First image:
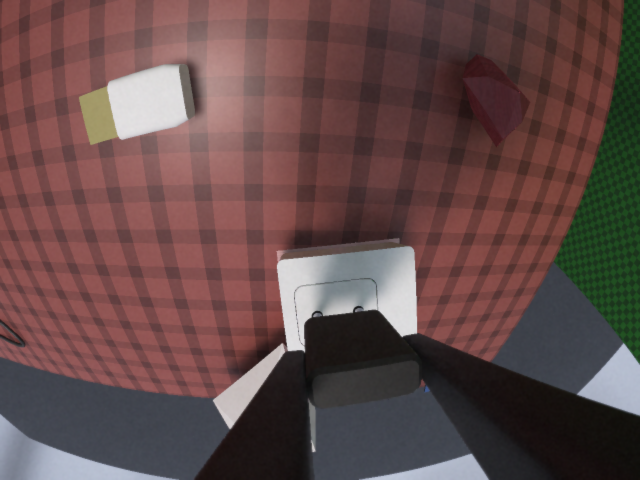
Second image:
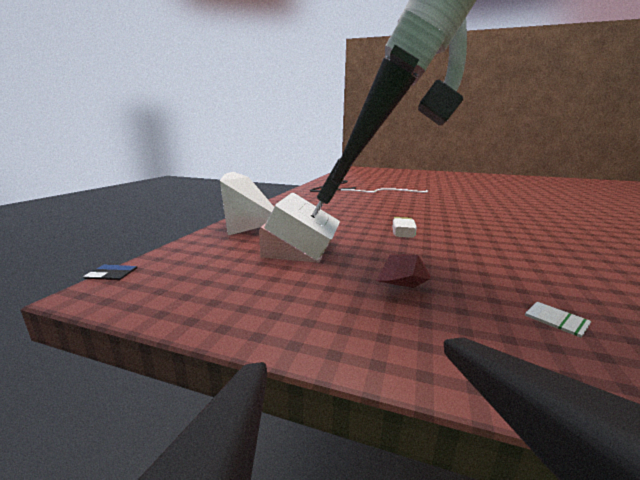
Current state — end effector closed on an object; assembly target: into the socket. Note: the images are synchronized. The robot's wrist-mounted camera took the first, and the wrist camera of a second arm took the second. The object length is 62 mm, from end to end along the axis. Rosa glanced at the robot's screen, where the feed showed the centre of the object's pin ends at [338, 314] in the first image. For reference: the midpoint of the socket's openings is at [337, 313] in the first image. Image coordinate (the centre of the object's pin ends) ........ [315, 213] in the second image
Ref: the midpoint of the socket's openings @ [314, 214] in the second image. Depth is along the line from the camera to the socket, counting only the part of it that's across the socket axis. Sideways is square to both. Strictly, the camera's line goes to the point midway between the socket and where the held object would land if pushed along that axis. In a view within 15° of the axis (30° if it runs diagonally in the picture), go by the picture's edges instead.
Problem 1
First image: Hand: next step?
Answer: It's lined up and straight, so guide it straight in.
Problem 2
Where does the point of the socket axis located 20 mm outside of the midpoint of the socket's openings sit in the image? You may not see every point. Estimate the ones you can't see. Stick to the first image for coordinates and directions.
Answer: [344, 329]
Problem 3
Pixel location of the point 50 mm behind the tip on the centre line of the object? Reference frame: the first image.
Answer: [359, 365]
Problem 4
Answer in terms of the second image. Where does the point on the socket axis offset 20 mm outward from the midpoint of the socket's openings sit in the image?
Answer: [324, 198]
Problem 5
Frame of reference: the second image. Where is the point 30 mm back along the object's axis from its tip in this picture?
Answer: [329, 188]
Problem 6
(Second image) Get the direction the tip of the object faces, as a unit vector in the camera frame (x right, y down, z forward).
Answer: [-0.49, 0.79, 0.38]
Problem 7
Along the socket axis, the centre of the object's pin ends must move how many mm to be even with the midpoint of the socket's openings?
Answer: 1.6 mm
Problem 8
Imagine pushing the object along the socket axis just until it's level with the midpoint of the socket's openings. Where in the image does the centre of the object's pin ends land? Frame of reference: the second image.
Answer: [314, 214]
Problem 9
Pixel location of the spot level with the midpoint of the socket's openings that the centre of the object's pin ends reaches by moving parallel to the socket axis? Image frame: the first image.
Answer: [338, 313]
